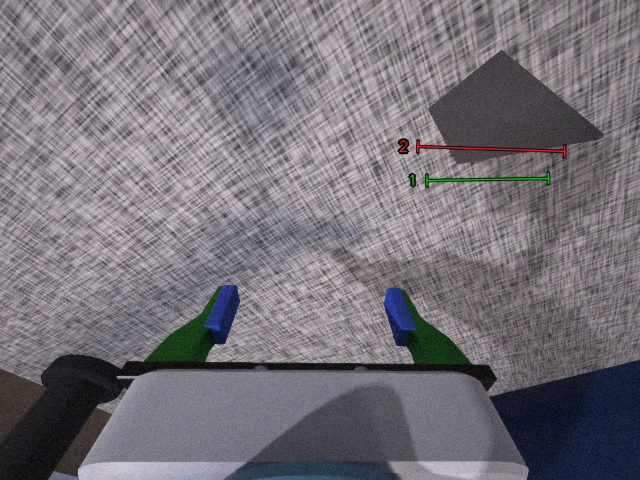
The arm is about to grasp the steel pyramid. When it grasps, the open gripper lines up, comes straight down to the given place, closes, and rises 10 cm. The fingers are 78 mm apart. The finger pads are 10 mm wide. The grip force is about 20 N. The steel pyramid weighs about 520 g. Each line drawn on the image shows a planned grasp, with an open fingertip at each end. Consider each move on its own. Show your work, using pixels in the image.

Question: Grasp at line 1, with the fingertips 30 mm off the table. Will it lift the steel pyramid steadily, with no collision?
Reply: Open fingertips: (426, 180) and (548, 178)
Way in: clear.
Between the pads: nothing. They close 8 mm to the side of it.
Answer: No

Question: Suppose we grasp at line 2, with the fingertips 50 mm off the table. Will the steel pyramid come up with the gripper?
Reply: Open fingertips: (417, 146) and (564, 151)
Way in: clear.
The fingers overlap it by 17 mm from their tips.
They meet a corner or a slope.
That's too steep for friction to hold.
Answer: No.
